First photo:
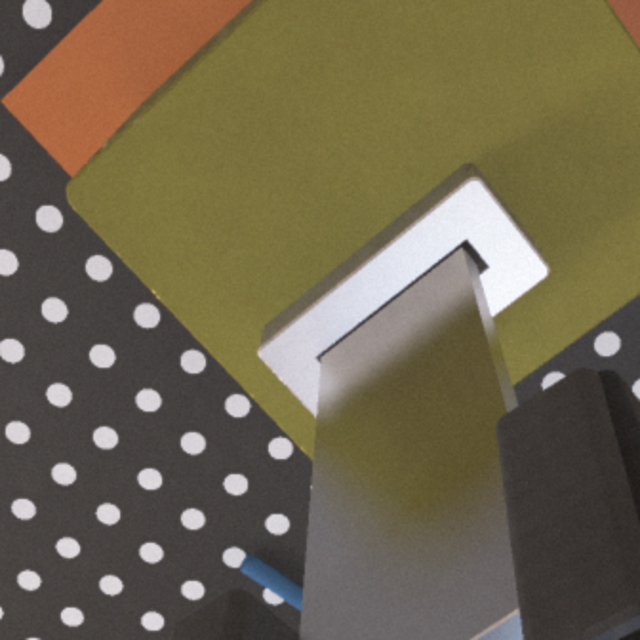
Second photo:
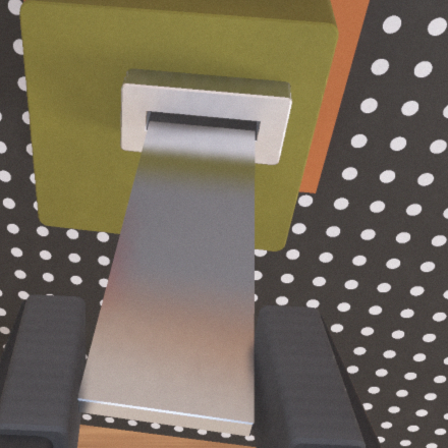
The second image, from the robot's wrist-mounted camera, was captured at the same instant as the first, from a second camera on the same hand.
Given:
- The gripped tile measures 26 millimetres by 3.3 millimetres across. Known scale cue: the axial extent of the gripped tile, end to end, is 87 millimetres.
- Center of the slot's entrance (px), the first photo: (400, 313)
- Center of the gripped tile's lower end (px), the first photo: (397, 311)
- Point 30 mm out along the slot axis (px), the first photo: (408, 396)
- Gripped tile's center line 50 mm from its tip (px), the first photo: (410, 470)
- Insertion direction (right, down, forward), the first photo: [0.02, -0.47, 0.88]
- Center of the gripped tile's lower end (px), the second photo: (201, 131)
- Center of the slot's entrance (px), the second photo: (201, 126)
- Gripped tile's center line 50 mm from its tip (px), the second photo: (184, 259)
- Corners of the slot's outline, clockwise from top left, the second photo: (146, 111), (259, 121), (256, 141), (145, 130)
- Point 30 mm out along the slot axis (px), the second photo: (192, 193)
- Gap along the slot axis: 1.1 mm
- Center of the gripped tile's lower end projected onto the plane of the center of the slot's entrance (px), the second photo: (201, 129)
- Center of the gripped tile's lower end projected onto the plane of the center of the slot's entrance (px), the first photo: (396, 309)
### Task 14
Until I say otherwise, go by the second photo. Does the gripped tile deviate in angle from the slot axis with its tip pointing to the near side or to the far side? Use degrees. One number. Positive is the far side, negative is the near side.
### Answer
0
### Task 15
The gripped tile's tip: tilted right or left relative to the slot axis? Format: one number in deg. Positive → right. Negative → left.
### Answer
0
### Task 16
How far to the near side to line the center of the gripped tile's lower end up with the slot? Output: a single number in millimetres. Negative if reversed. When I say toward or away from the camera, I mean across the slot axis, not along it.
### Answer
0.9
